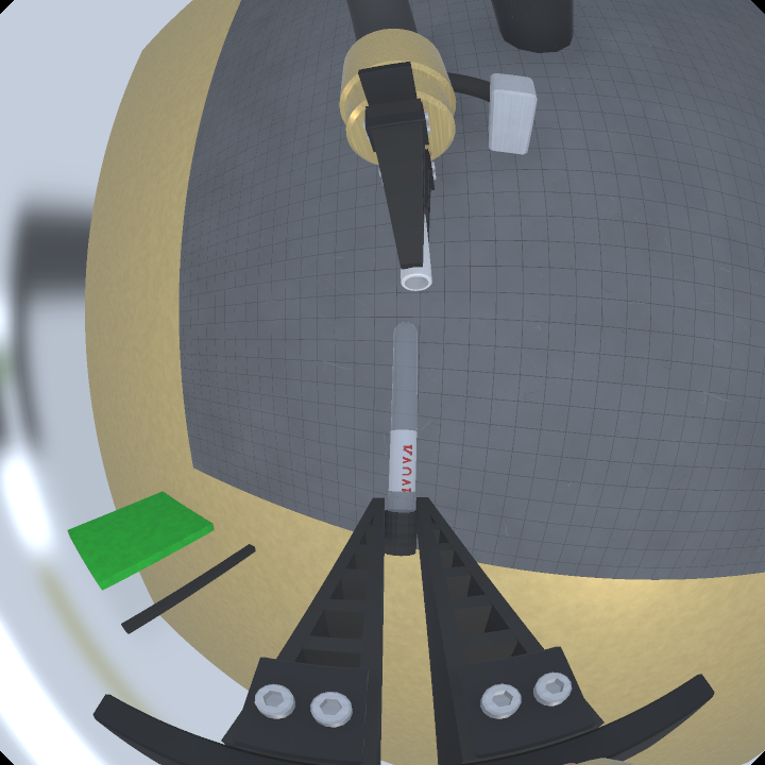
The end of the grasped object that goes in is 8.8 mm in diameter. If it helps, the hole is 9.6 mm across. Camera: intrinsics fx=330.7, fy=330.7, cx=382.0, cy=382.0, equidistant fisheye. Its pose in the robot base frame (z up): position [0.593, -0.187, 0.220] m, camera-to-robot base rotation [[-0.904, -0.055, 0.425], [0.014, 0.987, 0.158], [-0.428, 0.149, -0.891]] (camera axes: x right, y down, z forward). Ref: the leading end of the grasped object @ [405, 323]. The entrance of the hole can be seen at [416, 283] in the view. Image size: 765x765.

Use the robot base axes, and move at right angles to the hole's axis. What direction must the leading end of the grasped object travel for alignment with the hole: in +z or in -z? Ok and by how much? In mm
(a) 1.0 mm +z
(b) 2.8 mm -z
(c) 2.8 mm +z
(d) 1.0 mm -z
b
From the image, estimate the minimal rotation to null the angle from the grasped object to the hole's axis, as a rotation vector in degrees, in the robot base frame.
[-1, -1, 2]
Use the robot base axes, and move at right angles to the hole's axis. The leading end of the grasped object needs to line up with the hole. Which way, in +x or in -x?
-x
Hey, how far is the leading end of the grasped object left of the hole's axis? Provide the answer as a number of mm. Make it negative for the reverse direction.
4.9
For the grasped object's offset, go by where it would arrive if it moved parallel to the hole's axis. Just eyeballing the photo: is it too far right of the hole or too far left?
It's too far left.
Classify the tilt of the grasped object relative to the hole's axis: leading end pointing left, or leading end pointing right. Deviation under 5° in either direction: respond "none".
none
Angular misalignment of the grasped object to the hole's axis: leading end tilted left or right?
Right
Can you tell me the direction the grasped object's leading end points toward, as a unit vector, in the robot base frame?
[0.14, -0.90, -0.40]
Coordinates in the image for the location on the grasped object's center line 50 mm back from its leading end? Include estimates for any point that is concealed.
[402, 460]
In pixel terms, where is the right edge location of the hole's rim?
[428, 282]
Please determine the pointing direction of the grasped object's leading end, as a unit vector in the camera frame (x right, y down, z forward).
[0.04, -0.96, 0.28]
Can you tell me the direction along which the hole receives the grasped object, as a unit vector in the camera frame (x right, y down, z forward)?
[0.00, -0.96, 0.28]
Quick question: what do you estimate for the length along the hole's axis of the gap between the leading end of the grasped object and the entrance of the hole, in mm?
18.7 mm
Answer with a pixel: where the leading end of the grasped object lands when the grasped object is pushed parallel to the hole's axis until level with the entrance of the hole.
[404, 281]
